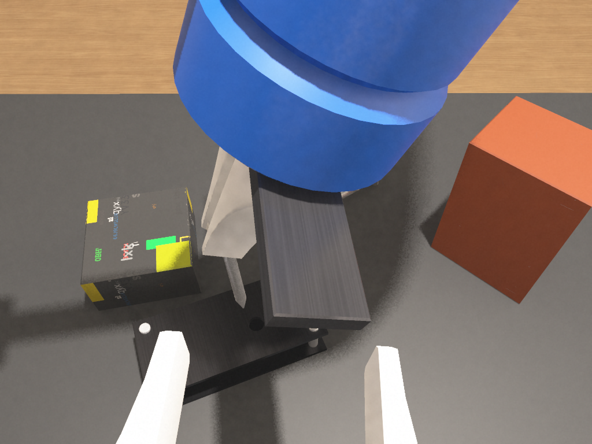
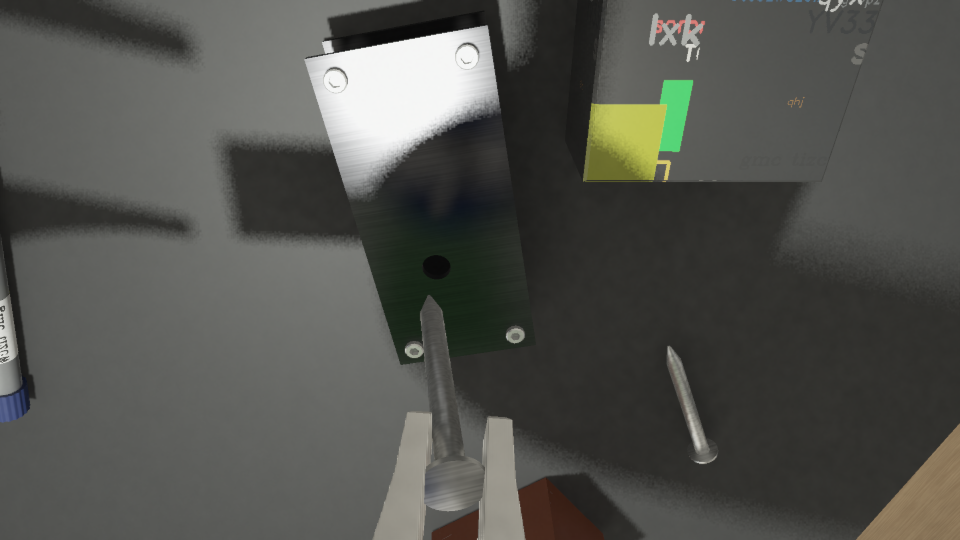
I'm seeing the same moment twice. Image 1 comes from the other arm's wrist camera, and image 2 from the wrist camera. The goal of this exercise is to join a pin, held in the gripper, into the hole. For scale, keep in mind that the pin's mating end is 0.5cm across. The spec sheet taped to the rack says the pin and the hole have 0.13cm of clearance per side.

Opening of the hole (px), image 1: [256, 323]
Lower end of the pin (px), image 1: [243, 307]
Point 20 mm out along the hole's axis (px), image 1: [253, 304]
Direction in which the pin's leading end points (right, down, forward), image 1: [0.08, 0.69, 0.72]
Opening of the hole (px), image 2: [436, 267]
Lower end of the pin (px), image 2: [429, 296]
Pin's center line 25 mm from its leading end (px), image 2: [437, 362]
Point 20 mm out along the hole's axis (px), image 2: [433, 311]
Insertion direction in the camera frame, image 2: [-0.03, -0.52, 0.85]
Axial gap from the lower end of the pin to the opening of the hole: 20.5 mm
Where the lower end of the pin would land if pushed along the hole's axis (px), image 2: [432, 252]
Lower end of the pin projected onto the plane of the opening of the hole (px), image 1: [247, 327]

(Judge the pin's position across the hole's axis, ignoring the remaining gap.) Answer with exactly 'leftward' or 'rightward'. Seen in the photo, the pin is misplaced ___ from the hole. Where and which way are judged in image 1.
leftward

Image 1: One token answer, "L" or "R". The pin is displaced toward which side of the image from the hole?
L

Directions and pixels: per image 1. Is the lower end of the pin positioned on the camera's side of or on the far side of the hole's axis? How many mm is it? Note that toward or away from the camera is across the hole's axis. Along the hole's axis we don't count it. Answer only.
0.7 mm to the camera's side

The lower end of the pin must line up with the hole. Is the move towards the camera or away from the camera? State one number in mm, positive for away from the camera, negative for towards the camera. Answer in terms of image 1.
0.7

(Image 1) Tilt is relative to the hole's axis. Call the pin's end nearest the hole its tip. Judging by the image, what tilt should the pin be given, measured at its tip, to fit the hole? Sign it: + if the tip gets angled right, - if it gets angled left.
-2°

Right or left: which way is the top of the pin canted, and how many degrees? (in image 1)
Left, 2 degrees

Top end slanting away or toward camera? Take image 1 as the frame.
away
